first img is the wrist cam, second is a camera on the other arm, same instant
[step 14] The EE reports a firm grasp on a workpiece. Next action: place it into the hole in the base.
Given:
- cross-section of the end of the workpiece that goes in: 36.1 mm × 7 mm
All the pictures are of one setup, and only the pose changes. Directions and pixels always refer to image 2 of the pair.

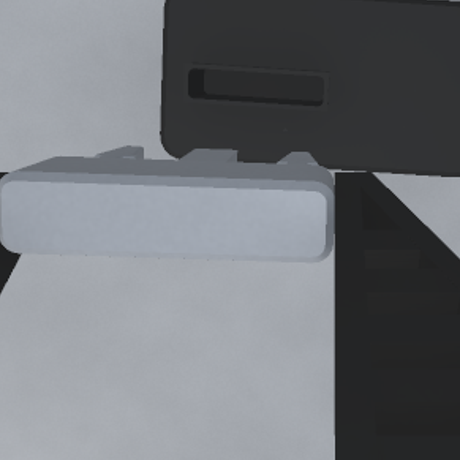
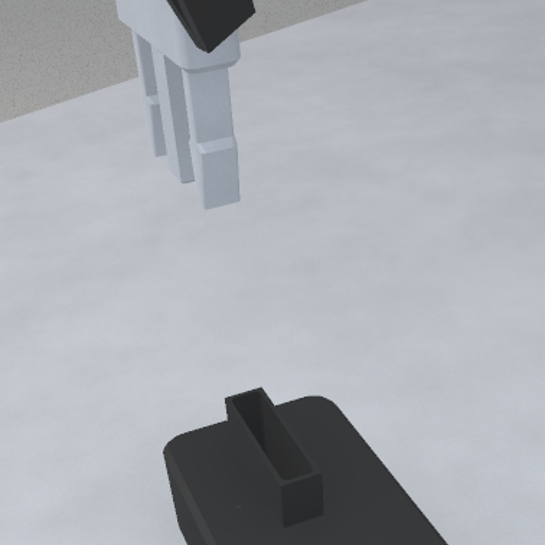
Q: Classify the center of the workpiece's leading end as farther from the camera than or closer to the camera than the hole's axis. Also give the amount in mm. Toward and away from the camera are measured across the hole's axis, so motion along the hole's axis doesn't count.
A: 4.5 mm closer
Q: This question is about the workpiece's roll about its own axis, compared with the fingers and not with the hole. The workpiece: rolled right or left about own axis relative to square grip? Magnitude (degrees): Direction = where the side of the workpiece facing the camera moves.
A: 2.1 degrees left
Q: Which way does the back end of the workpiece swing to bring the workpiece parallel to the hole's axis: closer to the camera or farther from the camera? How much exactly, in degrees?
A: 0.3 degrees farther
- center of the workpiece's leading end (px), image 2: (192, 174)
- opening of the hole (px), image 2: (270, 433)

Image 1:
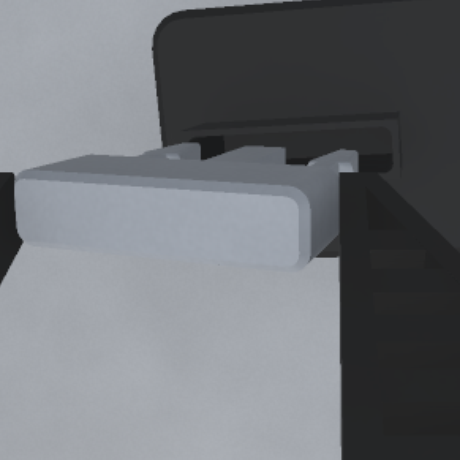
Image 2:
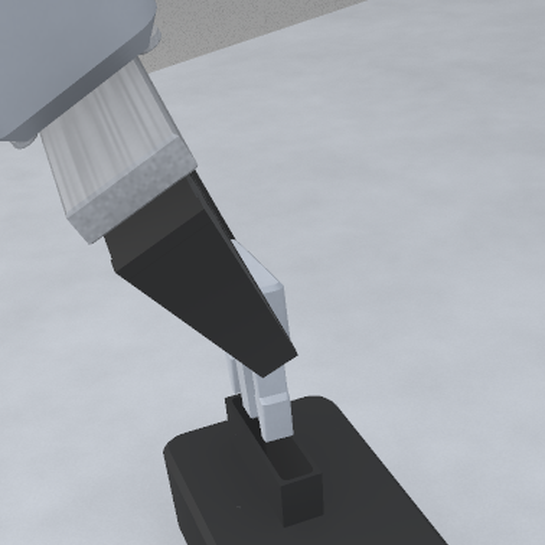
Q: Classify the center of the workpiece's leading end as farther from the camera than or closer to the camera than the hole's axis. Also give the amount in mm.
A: 2.4 mm farther
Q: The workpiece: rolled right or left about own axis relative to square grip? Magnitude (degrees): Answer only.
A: 0.1 degrees right
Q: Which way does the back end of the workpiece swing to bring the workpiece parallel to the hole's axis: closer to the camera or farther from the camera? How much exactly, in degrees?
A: 9.2 degrees closer
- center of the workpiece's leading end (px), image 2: (260, 410)
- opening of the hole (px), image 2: (270, 433)

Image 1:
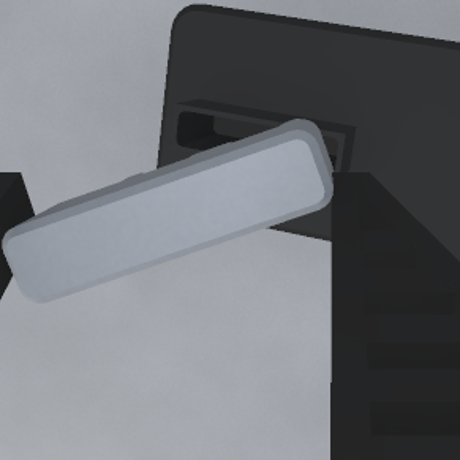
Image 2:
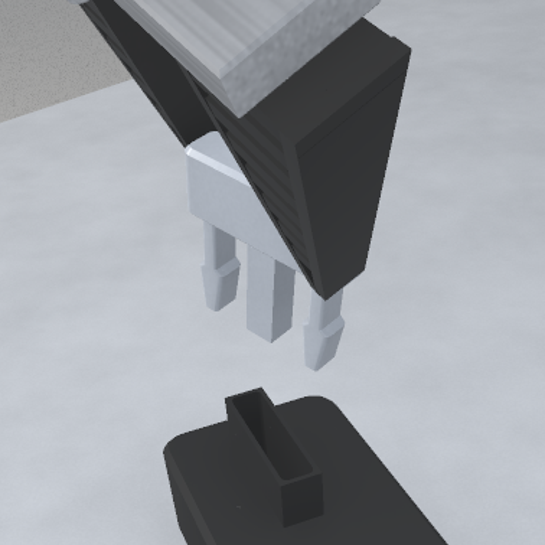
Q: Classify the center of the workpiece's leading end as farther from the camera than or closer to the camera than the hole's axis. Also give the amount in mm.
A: 3.3 mm closer
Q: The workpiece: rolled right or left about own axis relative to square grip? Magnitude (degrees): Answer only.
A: 19.2 degrees right
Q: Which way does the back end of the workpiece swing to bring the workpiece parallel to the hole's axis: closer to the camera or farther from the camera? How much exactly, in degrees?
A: 9.9 degrees farther
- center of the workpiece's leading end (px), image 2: (268, 329)
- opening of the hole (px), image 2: (270, 433)

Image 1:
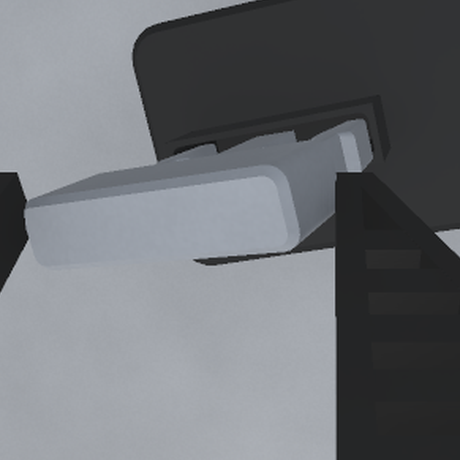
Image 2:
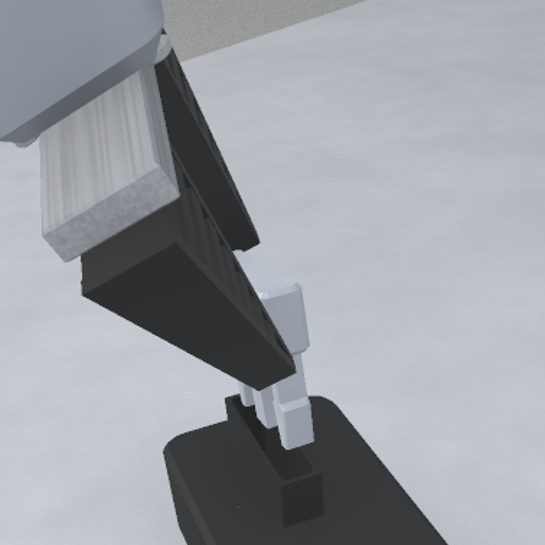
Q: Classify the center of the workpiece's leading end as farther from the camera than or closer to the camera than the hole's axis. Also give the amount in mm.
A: 3.4 mm closer
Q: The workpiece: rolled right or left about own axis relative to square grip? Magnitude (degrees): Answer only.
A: 13.4 degrees right
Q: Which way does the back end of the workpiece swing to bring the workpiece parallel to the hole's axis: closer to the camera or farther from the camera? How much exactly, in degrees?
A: 11.7 degrees closer
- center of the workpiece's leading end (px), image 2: (275, 420)
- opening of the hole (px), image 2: (270, 433)

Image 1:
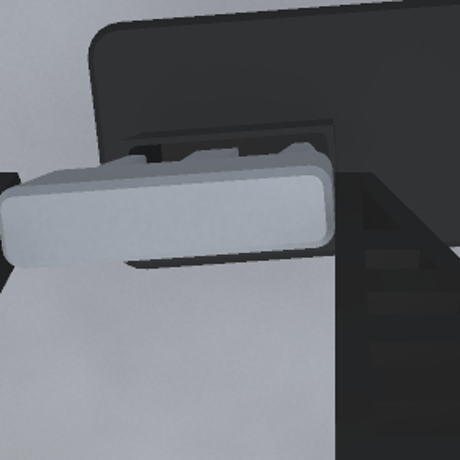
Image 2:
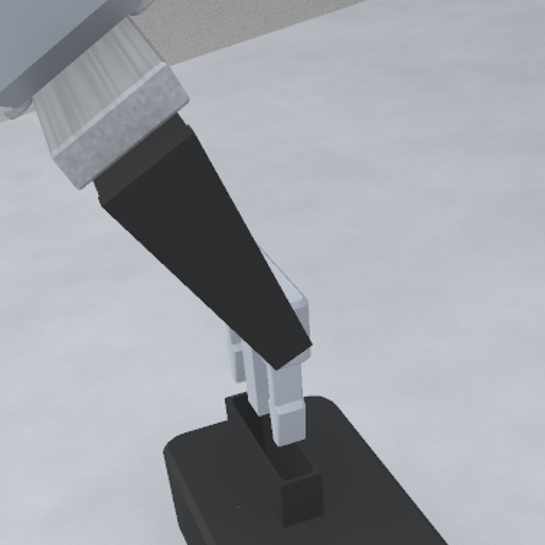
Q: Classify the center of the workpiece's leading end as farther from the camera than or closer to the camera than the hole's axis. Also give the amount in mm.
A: 0.3 mm farther
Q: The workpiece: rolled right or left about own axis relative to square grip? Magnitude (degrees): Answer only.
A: 4.3 degrees right
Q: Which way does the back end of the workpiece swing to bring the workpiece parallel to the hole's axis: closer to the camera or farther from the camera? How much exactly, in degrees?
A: 0.1 degrees closer
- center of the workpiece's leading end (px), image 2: (266, 405)
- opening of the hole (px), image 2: (270, 433)
